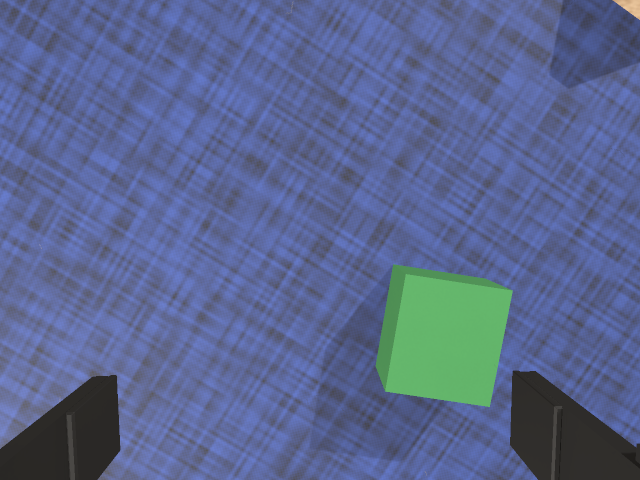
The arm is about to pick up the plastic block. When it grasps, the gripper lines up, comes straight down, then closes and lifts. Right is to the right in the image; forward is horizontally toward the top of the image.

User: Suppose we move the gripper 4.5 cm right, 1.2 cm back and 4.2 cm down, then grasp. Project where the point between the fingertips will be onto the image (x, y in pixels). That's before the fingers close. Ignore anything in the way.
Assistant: (435, 384)

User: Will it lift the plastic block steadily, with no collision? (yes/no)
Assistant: yes
